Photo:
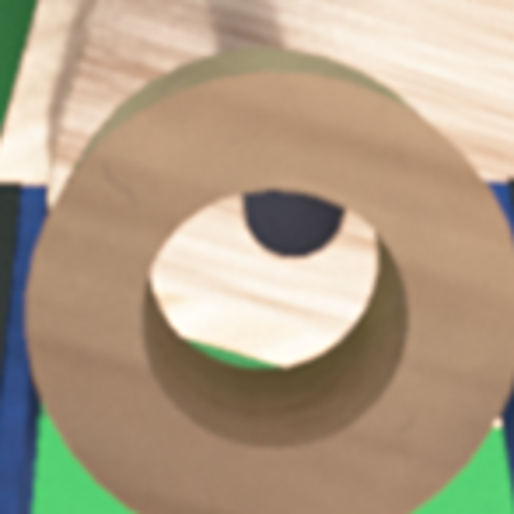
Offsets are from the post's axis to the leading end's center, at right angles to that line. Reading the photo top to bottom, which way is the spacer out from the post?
Toward the bottom

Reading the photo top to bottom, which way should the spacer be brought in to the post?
Toward the top

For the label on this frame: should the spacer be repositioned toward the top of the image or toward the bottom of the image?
Top

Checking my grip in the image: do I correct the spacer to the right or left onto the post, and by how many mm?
Right, 2.1 mm

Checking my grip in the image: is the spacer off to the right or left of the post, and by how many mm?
Left, 2.1 mm
